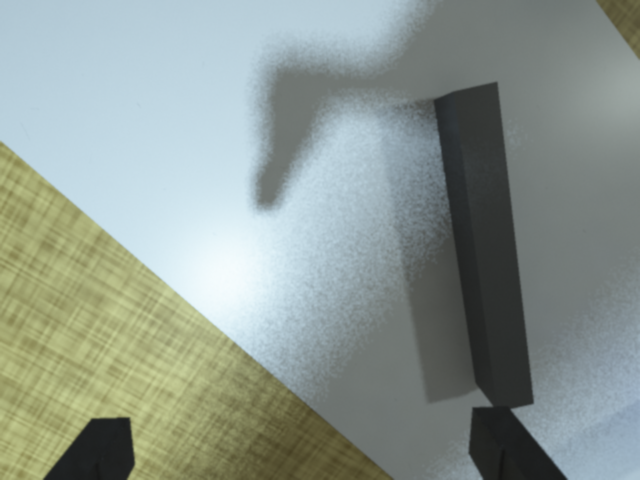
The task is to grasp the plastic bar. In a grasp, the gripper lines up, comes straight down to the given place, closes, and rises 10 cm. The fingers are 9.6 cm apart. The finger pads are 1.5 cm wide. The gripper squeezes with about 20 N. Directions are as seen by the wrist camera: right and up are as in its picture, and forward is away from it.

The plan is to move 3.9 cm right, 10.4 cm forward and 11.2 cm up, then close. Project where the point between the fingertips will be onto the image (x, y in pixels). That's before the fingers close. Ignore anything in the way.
(382, 136)

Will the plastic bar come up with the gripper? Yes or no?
No
